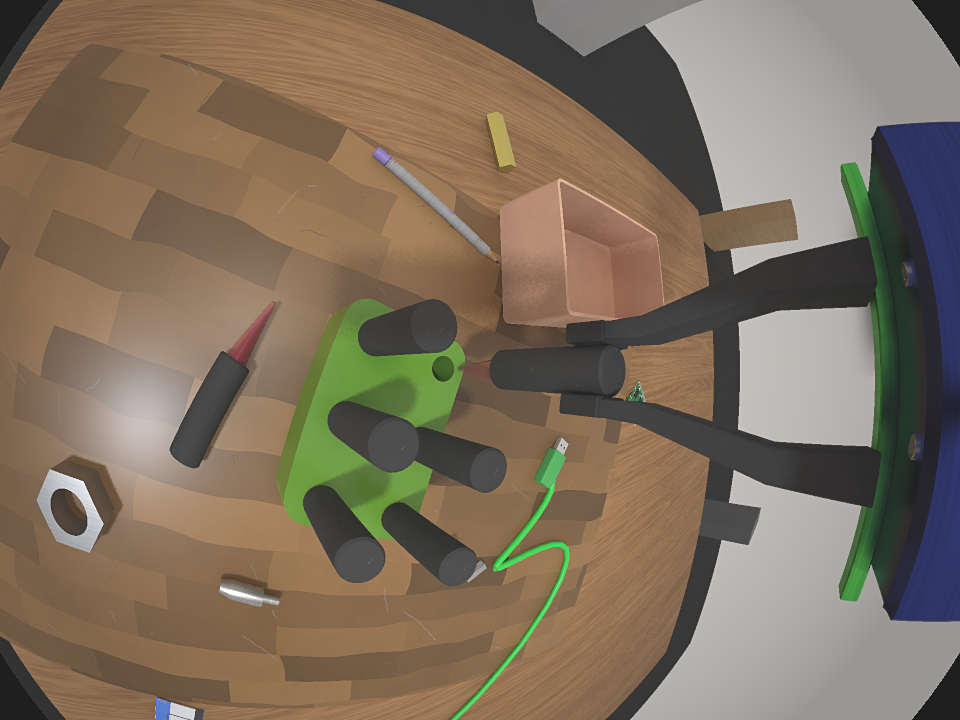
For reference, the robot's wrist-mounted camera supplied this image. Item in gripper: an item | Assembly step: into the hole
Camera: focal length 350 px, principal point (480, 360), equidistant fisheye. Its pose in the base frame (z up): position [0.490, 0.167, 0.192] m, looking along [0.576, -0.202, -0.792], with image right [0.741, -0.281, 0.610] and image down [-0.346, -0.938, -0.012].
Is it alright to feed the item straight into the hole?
No. Shift the item 8.6 mm toward the camera. Then push it straight in.

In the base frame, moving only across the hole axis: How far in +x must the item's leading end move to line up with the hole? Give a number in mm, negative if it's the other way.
-8.0

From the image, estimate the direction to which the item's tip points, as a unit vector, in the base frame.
[0.00, 0.00, -1.00]

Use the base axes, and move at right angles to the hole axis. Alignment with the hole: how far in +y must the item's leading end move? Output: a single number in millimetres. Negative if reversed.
3.2

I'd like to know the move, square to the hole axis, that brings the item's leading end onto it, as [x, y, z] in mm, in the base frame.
[-8.0, 3.2, 0.0]

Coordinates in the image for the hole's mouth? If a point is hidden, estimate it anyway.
(443, 368)

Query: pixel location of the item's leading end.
(459, 368)

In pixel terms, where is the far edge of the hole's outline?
(454, 368)

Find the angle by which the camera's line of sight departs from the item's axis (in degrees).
34.3°

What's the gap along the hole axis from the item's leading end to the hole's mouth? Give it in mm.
2.6 mm

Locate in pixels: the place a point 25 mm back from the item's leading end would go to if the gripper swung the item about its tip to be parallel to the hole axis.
(489, 369)

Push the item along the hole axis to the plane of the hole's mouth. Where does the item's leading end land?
(457, 368)

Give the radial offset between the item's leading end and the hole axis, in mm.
8.6 mm
